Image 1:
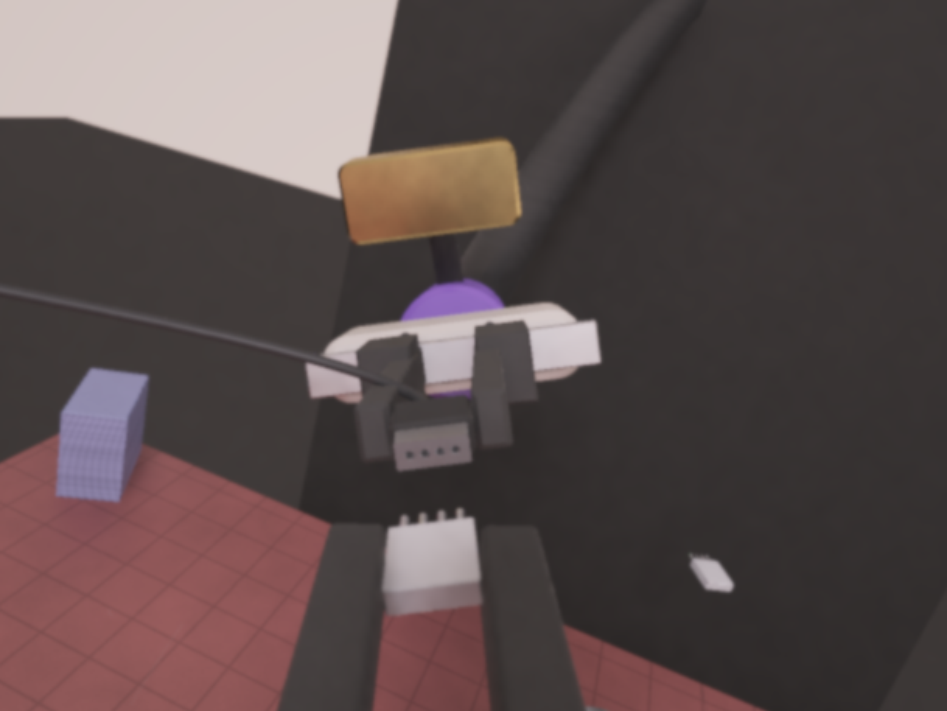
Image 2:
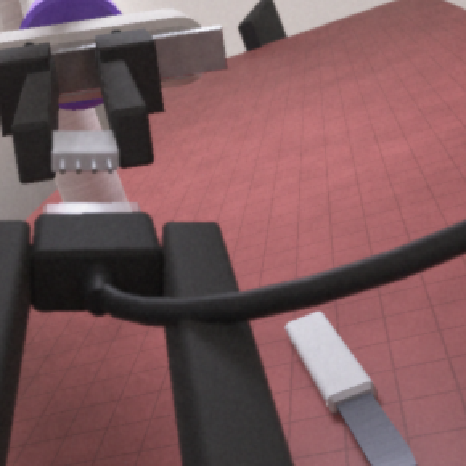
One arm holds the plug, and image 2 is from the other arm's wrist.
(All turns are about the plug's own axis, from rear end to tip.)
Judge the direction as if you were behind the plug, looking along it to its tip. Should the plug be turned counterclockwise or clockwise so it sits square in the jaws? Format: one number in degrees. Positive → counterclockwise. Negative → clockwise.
-8

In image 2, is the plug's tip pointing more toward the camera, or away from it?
toward

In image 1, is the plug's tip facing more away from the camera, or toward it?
away
